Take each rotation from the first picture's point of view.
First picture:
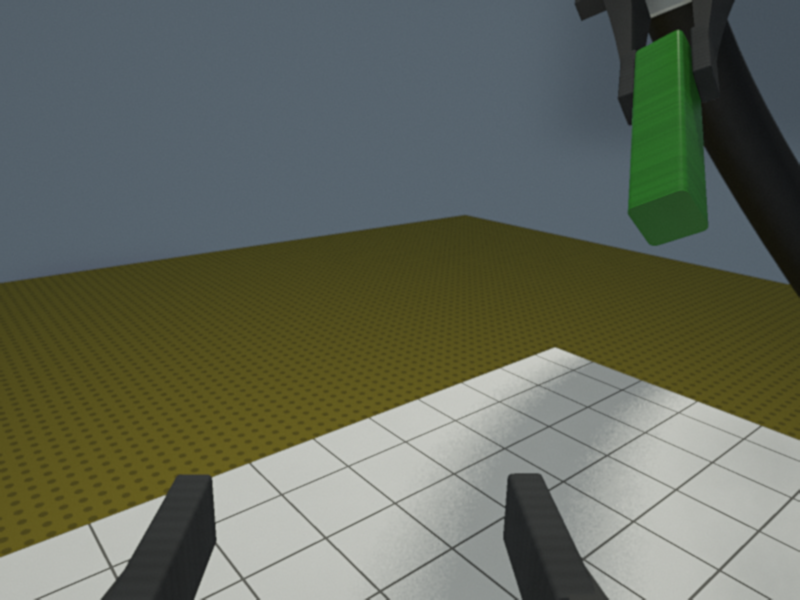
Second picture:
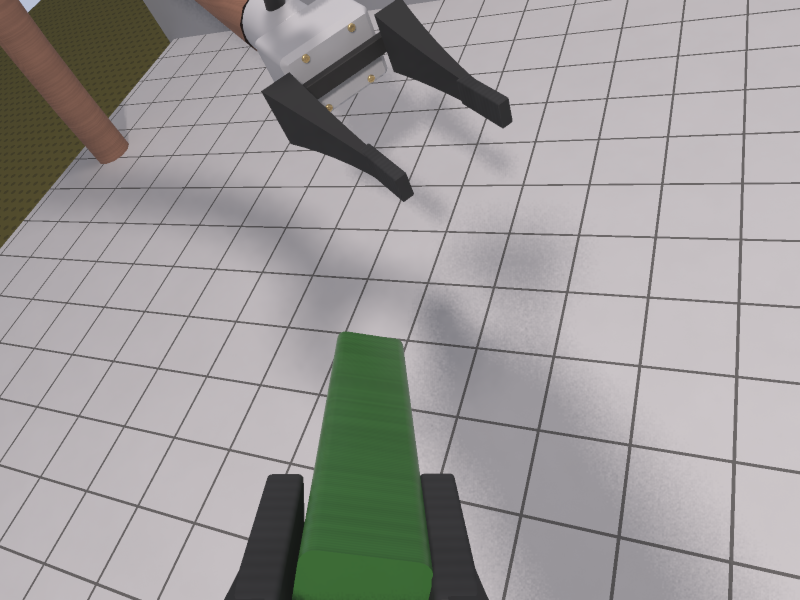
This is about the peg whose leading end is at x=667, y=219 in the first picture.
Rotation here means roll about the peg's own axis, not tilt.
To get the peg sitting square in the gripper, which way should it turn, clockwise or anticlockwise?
clockwise
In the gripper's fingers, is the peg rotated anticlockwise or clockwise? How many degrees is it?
anticlockwise, 9°
